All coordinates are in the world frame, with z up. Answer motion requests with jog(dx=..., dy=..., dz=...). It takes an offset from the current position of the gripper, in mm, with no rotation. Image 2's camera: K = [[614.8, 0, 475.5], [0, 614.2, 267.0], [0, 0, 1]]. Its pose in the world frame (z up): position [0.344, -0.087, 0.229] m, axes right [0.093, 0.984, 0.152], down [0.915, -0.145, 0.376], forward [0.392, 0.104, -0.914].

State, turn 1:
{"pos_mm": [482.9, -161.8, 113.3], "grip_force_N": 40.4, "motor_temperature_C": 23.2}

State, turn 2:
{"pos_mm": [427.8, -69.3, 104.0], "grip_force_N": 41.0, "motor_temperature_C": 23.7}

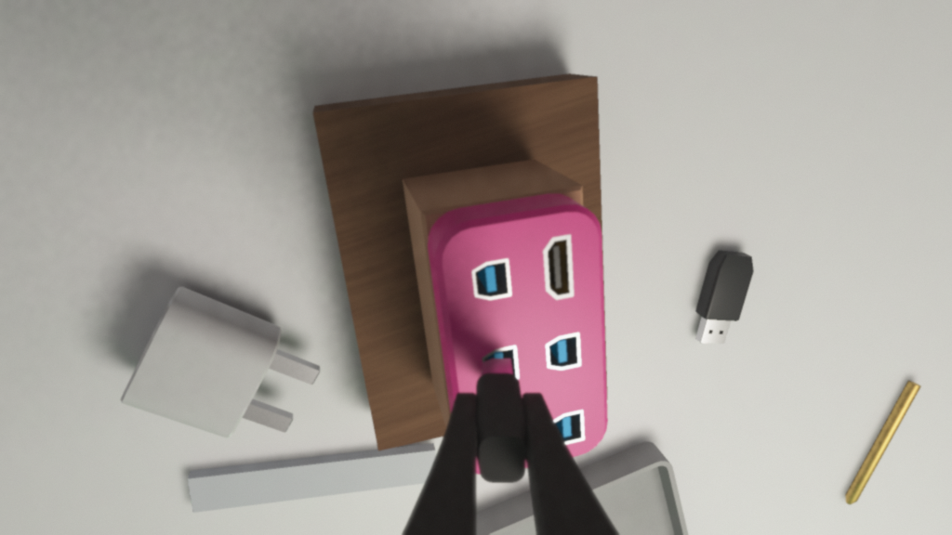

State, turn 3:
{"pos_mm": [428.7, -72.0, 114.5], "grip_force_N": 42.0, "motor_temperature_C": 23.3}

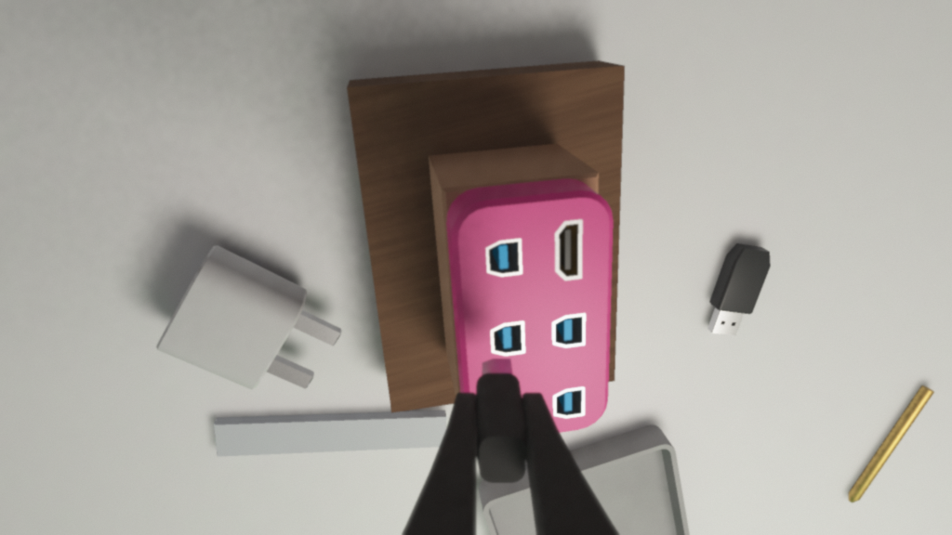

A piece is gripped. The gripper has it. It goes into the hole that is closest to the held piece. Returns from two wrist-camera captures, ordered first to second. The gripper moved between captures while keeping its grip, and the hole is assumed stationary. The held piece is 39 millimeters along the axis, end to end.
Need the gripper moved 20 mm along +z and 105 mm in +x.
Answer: jog(dx=105.0, dy=0.0, dz=20.0)
